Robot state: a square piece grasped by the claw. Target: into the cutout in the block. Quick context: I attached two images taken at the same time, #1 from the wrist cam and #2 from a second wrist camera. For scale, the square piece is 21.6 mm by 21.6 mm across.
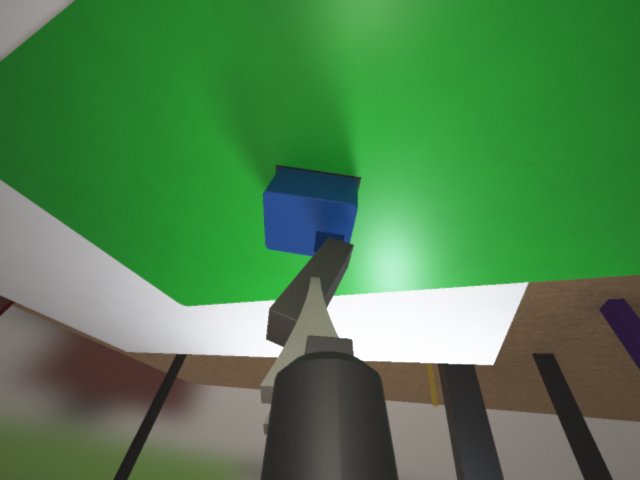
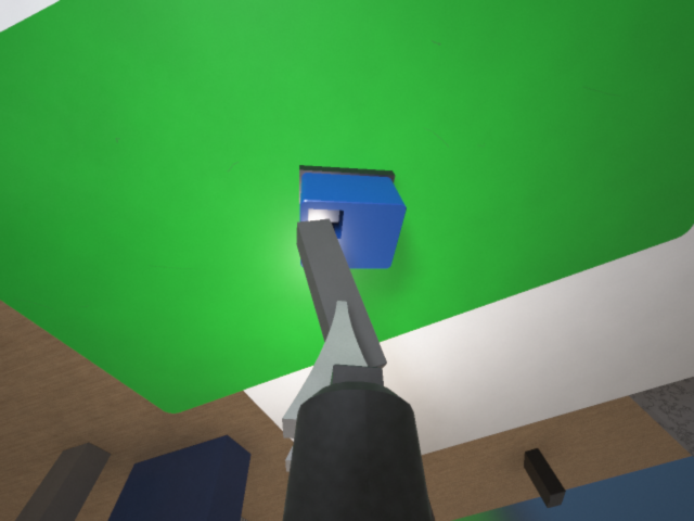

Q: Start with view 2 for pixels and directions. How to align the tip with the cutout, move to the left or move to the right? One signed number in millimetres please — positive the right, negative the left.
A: 9.5
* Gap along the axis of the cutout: 8.3 mm
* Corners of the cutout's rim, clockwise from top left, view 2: (308, 209), (344, 210), (341, 238), (308, 238)
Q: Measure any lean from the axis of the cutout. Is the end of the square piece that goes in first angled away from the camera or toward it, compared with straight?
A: toward
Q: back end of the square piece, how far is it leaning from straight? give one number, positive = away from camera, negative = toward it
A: +15°
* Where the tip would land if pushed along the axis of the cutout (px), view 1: (339, 245)
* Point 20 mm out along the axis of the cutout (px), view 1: (326, 259)
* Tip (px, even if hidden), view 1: (338, 251)
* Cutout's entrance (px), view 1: (328, 243)
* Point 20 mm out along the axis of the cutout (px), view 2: (327, 241)
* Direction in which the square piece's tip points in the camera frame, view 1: [0.33, -0.37, 0.87]
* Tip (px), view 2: (312, 231)
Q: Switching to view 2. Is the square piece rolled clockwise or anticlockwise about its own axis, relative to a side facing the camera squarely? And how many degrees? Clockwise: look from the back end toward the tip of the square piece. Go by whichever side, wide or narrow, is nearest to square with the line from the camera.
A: Clockwise, 17°
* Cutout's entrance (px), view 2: (325, 224)
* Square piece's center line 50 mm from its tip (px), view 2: (333, 293)
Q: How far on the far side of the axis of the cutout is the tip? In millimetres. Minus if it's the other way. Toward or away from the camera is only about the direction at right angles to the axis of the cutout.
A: -0.5
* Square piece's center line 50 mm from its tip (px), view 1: (318, 283)
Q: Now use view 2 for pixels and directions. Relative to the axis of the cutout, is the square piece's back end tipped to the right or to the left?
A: Right
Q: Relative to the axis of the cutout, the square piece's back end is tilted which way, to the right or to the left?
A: Right
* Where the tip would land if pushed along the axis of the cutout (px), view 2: (312, 224)
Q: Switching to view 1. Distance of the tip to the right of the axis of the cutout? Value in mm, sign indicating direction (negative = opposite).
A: 9.5
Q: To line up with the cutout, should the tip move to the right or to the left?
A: Left
